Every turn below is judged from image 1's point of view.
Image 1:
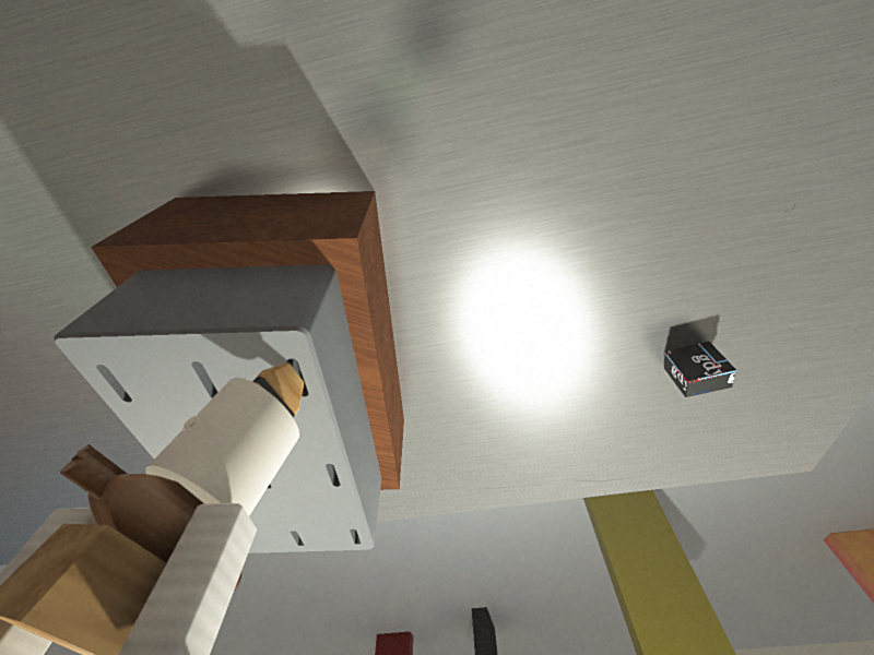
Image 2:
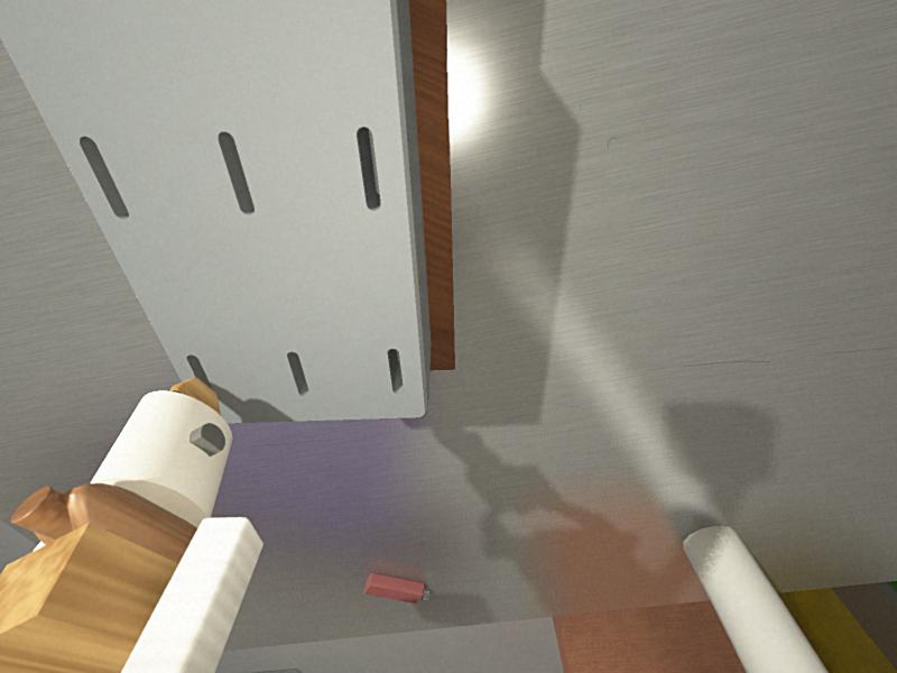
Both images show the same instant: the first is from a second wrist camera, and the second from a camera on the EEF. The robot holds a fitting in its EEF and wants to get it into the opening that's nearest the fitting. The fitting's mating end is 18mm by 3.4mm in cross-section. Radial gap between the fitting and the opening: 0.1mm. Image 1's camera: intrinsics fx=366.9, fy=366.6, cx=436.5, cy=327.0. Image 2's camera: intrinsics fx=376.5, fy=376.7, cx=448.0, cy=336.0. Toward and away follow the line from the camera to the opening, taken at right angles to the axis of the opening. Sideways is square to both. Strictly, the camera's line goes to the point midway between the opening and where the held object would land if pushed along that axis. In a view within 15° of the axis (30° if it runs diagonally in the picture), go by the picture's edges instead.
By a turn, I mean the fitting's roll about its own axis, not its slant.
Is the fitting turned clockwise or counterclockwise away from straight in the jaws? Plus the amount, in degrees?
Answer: 22° counterclockwise
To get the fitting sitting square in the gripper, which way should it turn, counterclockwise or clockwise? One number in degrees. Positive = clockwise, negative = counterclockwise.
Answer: 22
